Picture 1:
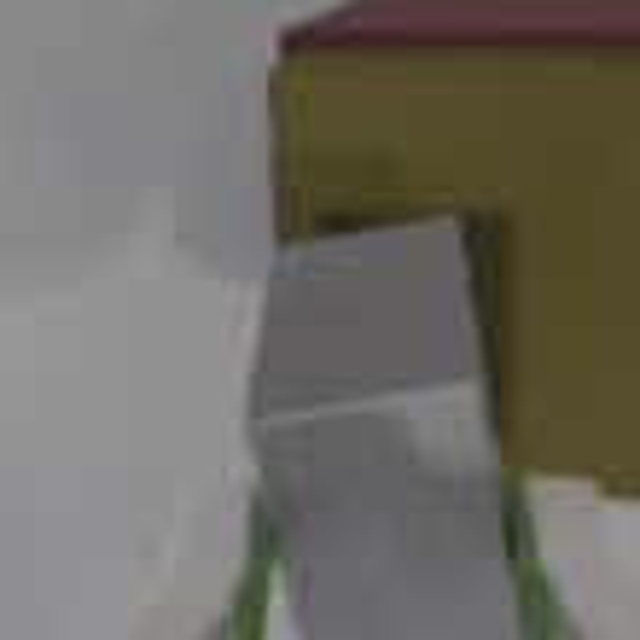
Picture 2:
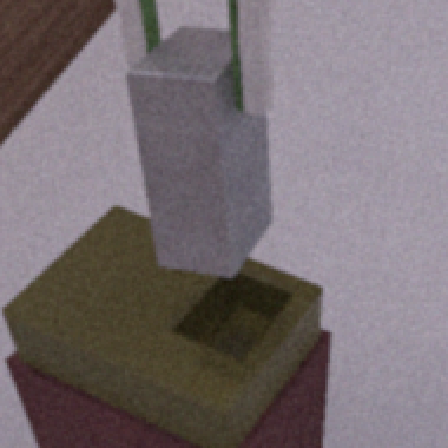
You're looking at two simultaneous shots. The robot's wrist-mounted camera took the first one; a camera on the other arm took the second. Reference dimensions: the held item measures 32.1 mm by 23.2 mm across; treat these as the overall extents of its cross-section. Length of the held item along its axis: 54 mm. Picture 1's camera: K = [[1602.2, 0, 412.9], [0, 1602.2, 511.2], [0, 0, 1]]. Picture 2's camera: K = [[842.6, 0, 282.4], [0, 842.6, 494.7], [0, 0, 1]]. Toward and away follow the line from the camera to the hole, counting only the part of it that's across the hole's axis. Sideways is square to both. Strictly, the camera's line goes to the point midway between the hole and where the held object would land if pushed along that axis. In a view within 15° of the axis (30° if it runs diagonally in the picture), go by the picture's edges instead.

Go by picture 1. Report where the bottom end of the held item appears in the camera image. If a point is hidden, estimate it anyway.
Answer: (389, 347)
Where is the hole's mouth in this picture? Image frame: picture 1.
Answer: (414, 338)
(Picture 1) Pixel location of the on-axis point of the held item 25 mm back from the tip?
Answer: (390, 428)
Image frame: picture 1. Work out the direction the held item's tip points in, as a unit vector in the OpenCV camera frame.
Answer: [-0.02, -0.46, 0.89]
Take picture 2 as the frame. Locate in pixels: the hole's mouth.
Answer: (233, 307)
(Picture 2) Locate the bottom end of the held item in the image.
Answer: (217, 244)
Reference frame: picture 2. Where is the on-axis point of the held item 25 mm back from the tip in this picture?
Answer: (208, 162)
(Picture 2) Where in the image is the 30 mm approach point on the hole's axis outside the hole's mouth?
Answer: (229, 233)
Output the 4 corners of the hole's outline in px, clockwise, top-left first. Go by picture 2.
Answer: (227, 263), (294, 289), (239, 356), (170, 326)
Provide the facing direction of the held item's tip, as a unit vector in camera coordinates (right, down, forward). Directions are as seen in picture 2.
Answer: [0.04, 0.69, 0.73]
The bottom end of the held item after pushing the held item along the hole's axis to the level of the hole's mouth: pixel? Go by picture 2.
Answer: (222, 320)
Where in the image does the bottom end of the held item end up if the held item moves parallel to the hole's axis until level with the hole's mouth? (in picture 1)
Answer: (414, 293)
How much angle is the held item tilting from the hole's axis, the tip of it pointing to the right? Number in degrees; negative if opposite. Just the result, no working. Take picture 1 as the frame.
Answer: -9
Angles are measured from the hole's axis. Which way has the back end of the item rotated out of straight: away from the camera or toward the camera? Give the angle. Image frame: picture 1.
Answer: Away from the camera, 3°
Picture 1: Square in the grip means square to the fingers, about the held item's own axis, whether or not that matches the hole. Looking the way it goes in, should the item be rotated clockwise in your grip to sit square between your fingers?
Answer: Yes
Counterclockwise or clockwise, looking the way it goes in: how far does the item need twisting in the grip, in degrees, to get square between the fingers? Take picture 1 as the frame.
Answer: clockwise, 10 degrees
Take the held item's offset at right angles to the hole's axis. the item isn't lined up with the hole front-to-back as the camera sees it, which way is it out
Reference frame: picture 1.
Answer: forward, toward the camera
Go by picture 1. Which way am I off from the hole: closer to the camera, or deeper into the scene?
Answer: Closer to the camera.
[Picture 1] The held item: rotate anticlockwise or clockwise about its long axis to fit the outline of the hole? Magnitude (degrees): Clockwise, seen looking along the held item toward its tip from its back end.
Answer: 10° clockwise
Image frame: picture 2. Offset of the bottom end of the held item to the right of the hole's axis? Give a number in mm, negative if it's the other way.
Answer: -4
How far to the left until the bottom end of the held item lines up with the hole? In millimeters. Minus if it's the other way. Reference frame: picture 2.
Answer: -4
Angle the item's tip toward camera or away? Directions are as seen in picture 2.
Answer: away
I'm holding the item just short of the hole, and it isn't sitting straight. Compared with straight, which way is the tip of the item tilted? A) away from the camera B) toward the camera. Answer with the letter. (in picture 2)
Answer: B
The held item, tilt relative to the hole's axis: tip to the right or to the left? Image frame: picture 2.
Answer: right
